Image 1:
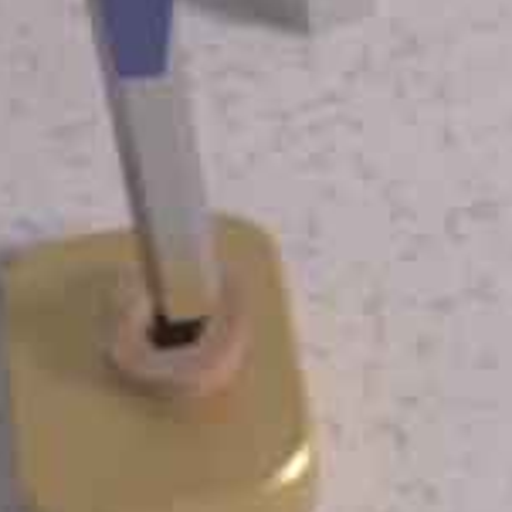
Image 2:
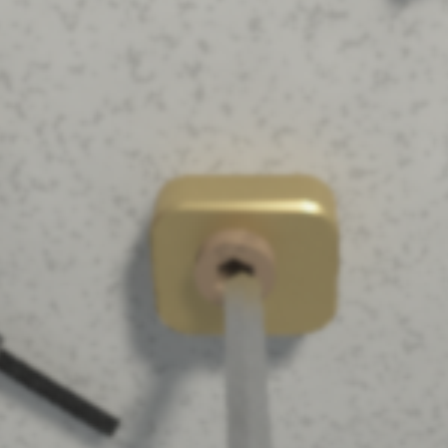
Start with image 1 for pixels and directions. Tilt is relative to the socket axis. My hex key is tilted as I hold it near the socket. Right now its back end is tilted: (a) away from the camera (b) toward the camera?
b

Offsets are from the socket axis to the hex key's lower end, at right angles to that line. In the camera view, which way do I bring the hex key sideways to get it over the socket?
To the left

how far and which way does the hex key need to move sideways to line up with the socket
2 mm left

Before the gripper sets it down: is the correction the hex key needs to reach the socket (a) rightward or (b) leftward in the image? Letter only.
b

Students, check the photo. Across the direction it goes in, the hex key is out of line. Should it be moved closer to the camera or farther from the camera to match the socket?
Farther

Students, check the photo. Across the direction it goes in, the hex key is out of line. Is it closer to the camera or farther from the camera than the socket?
Closer
